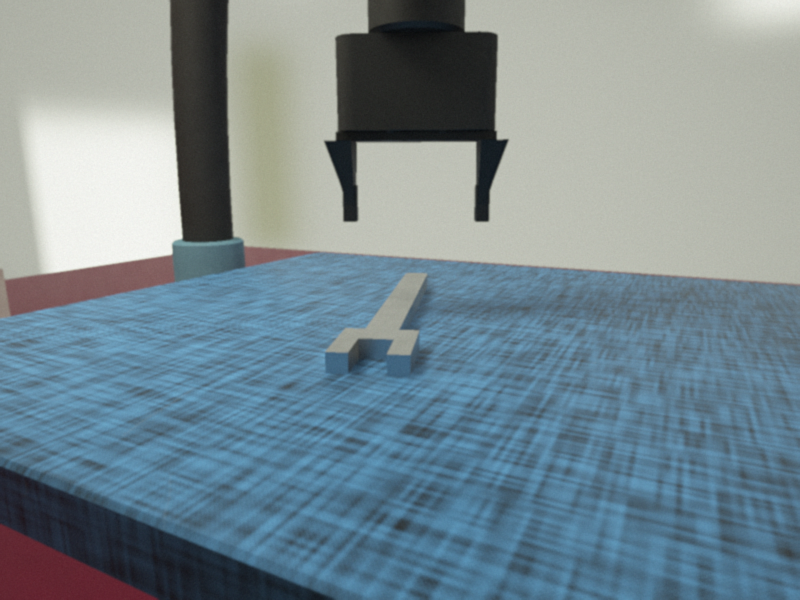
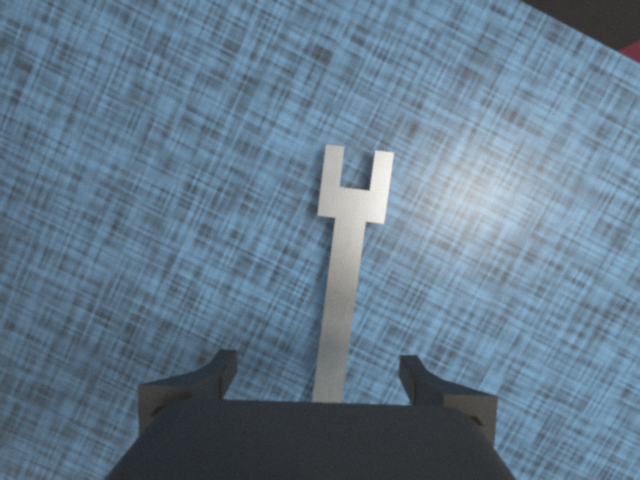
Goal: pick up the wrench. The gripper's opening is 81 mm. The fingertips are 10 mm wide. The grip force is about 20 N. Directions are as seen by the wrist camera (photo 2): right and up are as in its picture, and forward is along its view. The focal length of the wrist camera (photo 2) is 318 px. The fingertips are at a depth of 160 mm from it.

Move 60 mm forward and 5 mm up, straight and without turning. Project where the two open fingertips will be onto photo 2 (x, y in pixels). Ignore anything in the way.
(260, 321) and (378, 324)

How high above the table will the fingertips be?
10 mm

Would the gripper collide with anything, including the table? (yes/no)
no

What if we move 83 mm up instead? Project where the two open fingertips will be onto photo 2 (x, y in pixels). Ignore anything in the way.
(237, 197) and (398, 201)

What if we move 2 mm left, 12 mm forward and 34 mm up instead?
(239, 290) and (389, 295)

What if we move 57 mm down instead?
(237, 474) and (398, 479)

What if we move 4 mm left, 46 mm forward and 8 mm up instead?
(249, 321) and (374, 325)
